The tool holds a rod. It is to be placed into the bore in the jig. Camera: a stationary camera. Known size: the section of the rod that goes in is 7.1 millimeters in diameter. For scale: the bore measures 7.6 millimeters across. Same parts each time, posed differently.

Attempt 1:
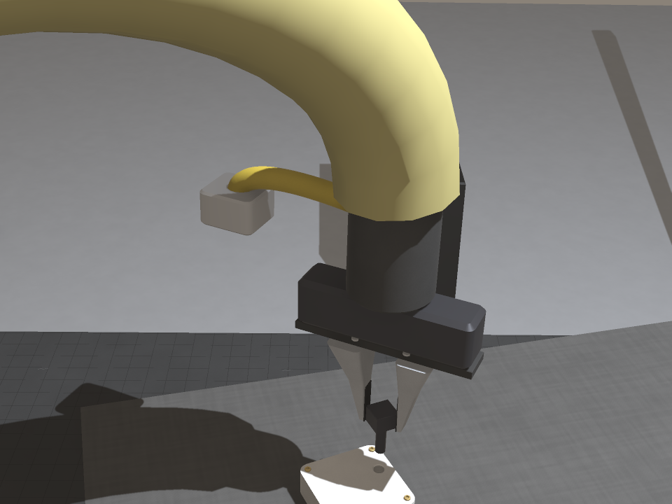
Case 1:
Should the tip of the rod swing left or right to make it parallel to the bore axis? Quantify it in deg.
0°
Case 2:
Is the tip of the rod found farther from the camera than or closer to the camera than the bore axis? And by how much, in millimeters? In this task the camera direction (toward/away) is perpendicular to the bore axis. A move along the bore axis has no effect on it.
0.2 mm closer
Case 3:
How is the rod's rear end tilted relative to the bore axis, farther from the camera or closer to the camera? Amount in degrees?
0°
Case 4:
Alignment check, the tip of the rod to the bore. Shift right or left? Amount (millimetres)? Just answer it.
0.1 mm left
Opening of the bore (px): (378, 468)
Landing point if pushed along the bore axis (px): (379, 468)

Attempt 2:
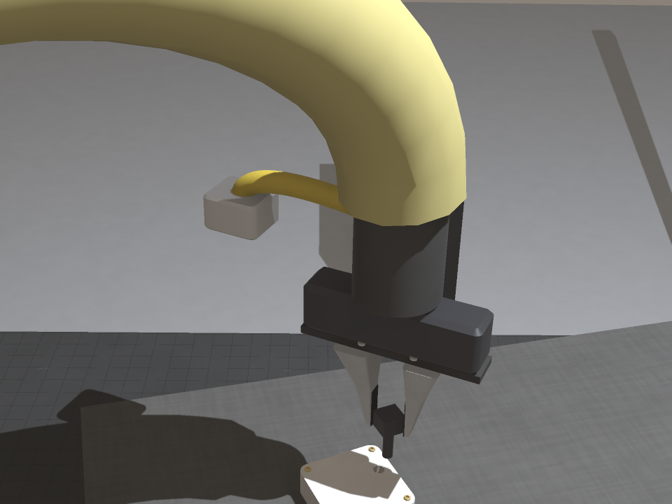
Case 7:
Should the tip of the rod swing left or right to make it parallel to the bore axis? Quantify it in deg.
0°
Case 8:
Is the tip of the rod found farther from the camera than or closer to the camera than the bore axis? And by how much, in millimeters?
5.9 mm closer
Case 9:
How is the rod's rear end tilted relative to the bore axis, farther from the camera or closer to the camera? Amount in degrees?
1° farther
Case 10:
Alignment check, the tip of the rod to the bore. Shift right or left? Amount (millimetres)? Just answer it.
5.2 mm left
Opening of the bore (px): (378, 468)
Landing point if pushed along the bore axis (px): (386, 475)

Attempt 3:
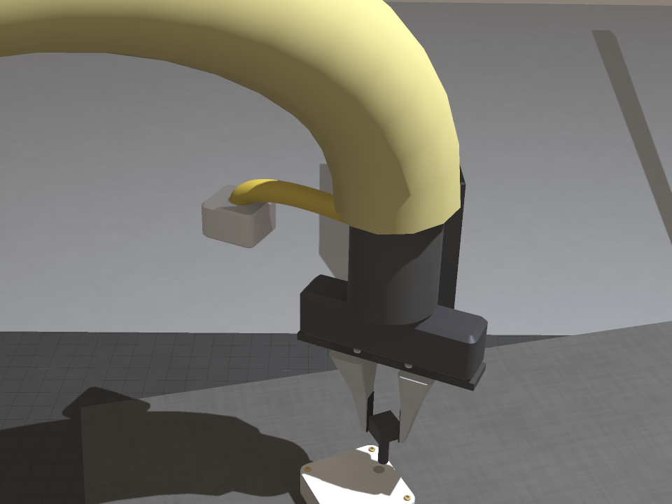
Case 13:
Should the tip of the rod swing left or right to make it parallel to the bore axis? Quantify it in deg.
0°
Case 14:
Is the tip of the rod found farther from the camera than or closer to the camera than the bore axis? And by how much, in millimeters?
2.8 mm closer
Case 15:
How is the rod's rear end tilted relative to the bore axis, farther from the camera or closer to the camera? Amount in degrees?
0°
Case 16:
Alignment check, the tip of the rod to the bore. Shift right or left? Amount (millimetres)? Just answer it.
2.5 mm left
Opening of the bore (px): (378, 468)
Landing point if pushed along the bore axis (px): (382, 471)

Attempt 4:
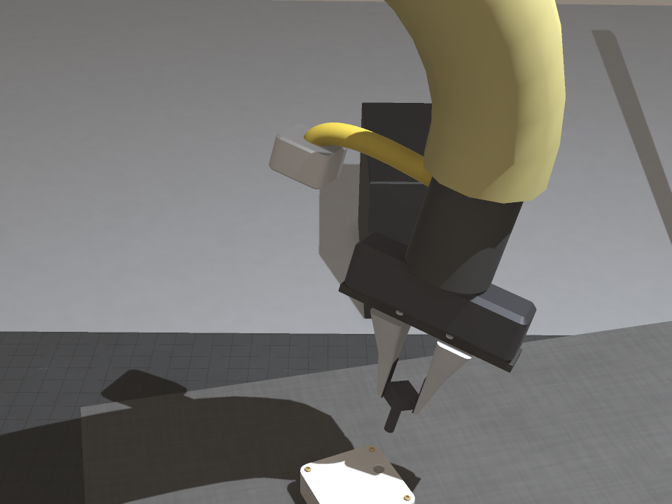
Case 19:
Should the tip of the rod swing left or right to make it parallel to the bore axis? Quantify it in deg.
13° right
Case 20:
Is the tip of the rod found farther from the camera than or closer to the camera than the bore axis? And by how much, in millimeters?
6.6 mm farther
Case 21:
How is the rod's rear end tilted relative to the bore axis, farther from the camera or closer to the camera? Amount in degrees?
2° farther
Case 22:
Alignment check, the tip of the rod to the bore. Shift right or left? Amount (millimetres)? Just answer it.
5.3 mm left
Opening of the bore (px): (378, 468)
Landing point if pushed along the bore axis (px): (387, 462)

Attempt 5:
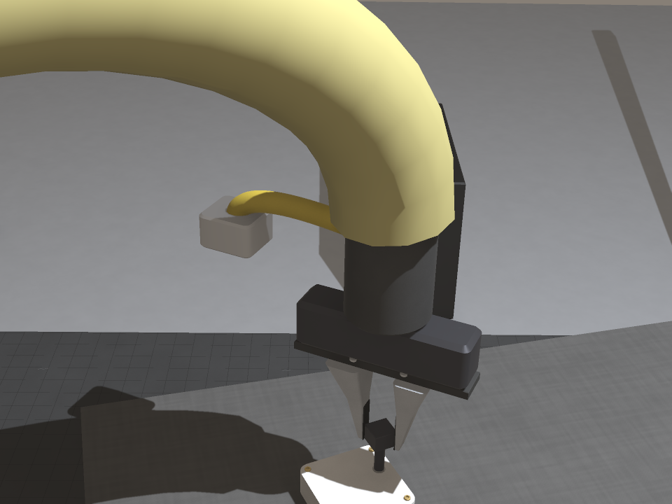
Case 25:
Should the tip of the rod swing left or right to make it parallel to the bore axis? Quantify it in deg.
0°
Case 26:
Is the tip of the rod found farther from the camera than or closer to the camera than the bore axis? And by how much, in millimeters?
0.0 mm
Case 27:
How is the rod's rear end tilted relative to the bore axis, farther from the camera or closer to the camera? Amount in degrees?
0°
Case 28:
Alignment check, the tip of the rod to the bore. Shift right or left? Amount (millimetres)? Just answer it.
0.0 mm
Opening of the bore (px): (378, 468)
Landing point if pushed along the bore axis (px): (378, 468)

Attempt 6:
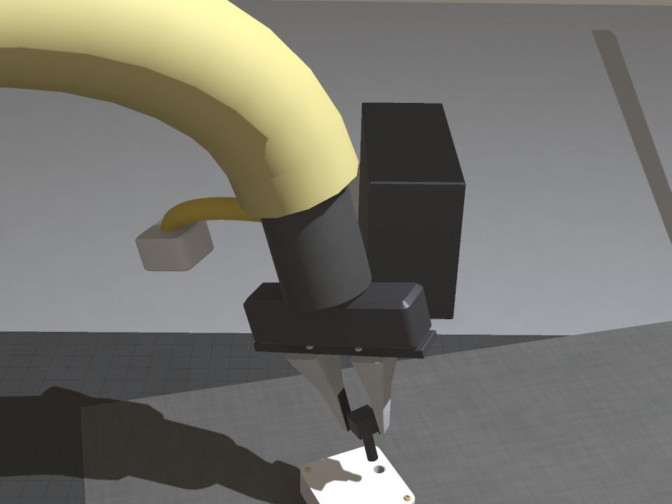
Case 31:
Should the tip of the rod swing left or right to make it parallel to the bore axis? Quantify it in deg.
14° left
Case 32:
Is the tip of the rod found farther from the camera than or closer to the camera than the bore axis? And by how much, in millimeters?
12.6 mm closer
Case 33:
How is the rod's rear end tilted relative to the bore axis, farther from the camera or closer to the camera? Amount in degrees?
6° farther
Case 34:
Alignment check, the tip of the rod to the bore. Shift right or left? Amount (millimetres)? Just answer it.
4.3 mm right
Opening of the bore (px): (378, 468)
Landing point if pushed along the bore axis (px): (371, 481)

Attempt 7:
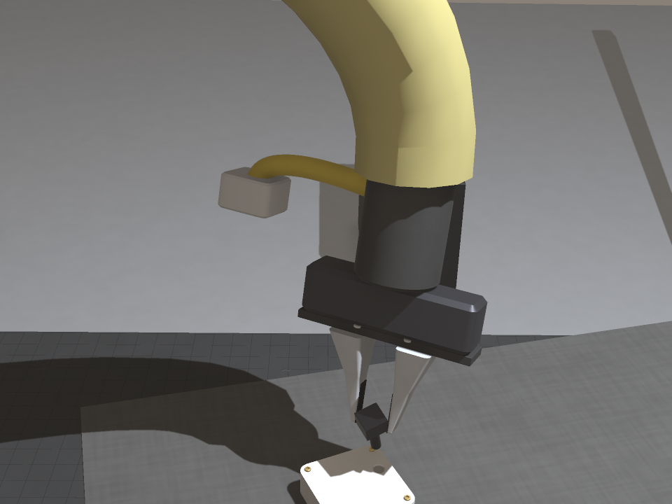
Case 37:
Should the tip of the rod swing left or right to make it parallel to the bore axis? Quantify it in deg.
7° left
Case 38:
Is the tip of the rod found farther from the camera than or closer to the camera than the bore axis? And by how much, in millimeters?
5.3 mm farther
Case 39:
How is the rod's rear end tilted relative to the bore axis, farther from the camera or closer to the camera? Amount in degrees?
17° closer
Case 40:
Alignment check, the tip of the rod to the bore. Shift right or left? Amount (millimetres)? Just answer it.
2.7 mm right
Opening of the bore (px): (378, 468)
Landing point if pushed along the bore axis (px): (375, 463)

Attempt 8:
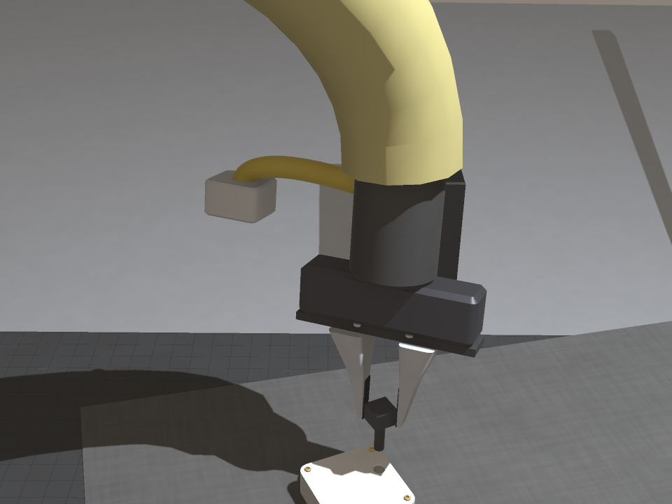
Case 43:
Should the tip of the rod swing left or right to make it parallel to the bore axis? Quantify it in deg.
0°
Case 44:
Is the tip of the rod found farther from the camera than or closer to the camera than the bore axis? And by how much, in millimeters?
2.2 mm closer
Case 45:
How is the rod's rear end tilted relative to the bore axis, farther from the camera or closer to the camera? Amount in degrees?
0°
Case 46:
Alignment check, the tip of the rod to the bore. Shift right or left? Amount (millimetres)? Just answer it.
0.7 mm right
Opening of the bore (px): (378, 468)
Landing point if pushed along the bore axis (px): (377, 470)
